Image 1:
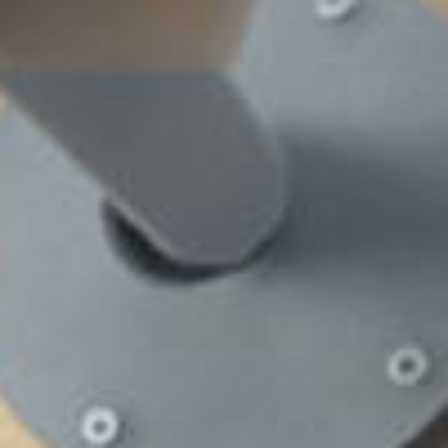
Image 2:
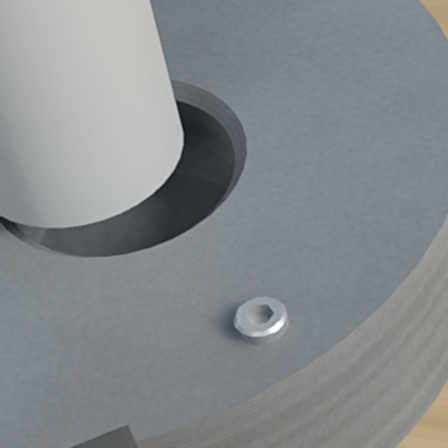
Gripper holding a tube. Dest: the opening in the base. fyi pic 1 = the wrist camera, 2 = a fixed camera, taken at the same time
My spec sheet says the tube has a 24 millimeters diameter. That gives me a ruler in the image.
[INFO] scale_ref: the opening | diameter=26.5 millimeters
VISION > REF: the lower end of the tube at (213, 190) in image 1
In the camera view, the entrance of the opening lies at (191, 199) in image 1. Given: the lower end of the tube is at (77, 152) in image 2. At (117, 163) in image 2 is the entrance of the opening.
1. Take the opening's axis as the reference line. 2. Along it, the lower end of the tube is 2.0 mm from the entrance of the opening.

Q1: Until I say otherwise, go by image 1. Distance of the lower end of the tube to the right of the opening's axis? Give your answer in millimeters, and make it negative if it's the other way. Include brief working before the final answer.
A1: Bottom at (213, 190), opening at (191, 199)
Gap along the axis ≈ 2.0 mm
Pushed straight in, it lands at (216, 194)
Its miss has a component of 25.9 px to the right
Scale that way ≈ 6.26 px/mm
Offset = 25.9 / 6.26 = 4.1 mm
=> 4.1
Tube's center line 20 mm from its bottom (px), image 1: (175, 145)
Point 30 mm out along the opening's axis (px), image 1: (129, 130)
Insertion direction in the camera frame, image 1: [0.38, 0.46, 0.80]
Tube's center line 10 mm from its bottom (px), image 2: (56, 85)
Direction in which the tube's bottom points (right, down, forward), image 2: [0.08, 0.69, 0.72]
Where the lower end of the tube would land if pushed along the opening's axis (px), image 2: (81, 165)
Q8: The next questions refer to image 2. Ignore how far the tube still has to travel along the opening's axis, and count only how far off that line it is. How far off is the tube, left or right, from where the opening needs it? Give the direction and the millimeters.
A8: 3.9 mm left
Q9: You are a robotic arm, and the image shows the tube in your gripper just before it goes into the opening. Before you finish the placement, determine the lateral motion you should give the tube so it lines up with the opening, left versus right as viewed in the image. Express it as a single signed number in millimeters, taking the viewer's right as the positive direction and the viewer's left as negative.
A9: +3.9 mm
